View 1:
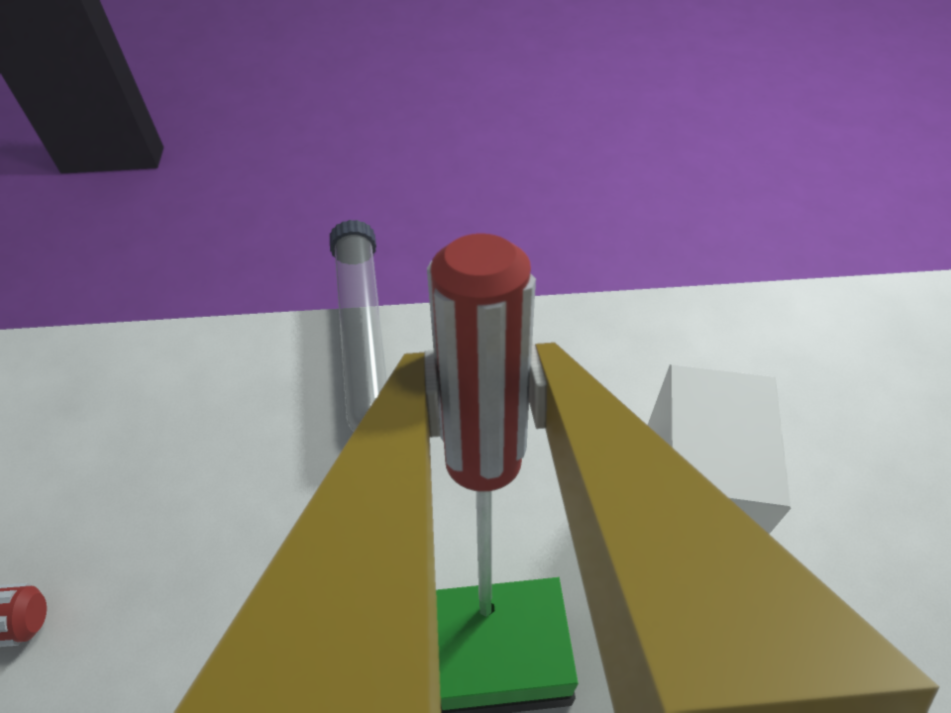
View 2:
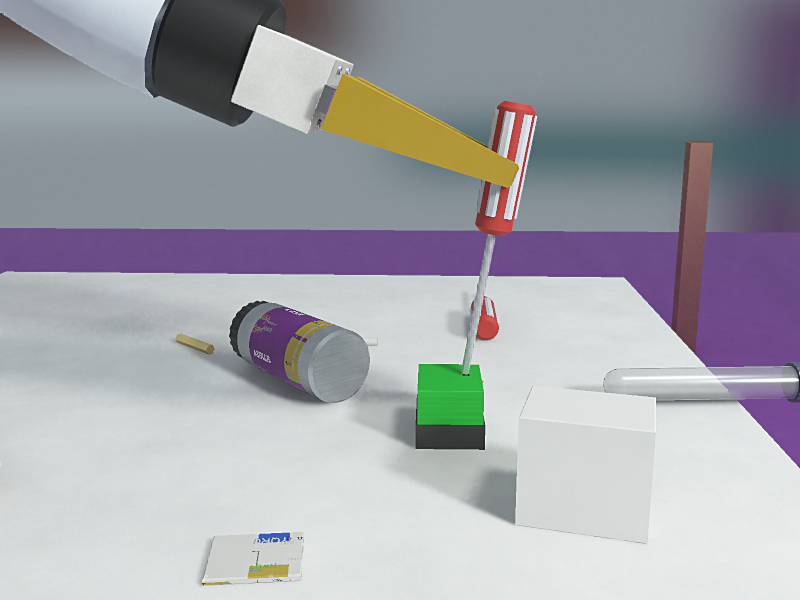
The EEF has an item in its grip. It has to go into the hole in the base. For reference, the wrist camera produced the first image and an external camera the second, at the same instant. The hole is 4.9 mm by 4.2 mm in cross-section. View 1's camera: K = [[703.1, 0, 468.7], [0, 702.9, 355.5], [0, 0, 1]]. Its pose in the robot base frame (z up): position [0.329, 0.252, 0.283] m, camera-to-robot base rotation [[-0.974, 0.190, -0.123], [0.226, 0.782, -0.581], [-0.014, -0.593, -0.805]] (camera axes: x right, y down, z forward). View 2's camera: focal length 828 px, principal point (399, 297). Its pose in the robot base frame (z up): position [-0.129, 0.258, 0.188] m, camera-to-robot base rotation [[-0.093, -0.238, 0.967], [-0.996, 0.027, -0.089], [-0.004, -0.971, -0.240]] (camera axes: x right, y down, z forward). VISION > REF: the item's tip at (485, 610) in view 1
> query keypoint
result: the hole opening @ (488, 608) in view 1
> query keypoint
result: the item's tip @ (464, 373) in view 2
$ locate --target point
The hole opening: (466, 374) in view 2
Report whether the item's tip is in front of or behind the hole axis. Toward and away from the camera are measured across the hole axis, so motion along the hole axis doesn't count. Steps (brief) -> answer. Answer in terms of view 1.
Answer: View 1: leading end at (485, 610), hole at (488, 608)
View 2: leading end at (464, 373), hole at (466, 374)
Let g be the gap along the axis, d the offset away from view 1's camera, and s the offset to the right in view 1
s ≈ -1.1 mm
In view 1 it looks -0.8 mm out along the axis: 0.29 g + 0.96 d + 0.01 s = -0.8
In view 2 it looks 0.8 mm out along the axis: 0.94 g - 0.03 d - 0.33 s = 0.8
Solving: g = 0.4 mm, d = -1.0 mm
So: in front
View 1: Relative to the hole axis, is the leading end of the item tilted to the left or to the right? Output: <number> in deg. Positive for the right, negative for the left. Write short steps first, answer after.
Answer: Leading end at (485, 610)
50 mm back along its center line: (484, 532)
If it were straight, that would be at (486, 558)
The difference has a component of 2.6 px to the left
At about 3.4 px/mm, that's 2.6 / 3.4 = 0.8 mm
Its upper end leans asin(0.8 / 50) = 1° that way, so its leading end points to the right
So: 1
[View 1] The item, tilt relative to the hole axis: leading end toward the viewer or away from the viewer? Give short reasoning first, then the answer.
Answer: If it were straight, the item would be seen about 16° from end-on
It's seen about 26° from end-on
Its upper end leans 26 - 16 = 10° away from the viewer, so its leading end points toward the viewer
So: toward
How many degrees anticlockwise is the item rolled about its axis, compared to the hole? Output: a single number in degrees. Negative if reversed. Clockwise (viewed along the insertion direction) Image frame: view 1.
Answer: -1
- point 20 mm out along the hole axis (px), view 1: (489, 589)
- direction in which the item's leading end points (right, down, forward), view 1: [0.02, 0.72, 0.69]
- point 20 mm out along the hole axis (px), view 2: (466, 340)
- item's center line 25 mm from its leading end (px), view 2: (472, 331)
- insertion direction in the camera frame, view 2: [0.00, 0.97, 0.24]
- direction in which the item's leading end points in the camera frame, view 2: [-0.16, 0.95, 0.25]
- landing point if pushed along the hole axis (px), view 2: (464, 374)
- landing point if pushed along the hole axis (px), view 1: (485, 611)
